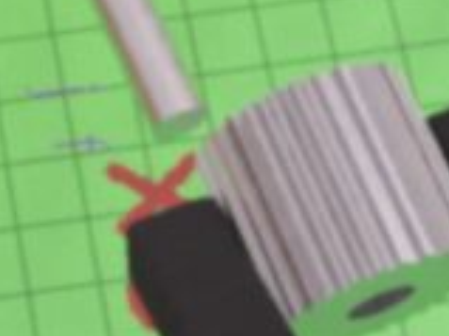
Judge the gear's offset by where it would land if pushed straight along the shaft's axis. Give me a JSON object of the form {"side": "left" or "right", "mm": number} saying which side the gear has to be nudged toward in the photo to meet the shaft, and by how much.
{"side": "left", "mm": 10.4}
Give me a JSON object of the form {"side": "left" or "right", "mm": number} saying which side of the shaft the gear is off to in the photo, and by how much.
{"side": "right", "mm": 10.4}
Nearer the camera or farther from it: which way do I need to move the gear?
Nearer the camera.
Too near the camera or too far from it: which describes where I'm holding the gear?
Too far from it.
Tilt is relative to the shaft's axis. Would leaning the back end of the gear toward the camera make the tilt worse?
No
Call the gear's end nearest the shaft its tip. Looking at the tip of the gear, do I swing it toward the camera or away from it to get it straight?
Away
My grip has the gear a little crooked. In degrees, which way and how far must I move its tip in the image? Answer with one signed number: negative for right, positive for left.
2°
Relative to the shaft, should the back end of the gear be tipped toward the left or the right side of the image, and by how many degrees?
Toward the right side, 2 degrees
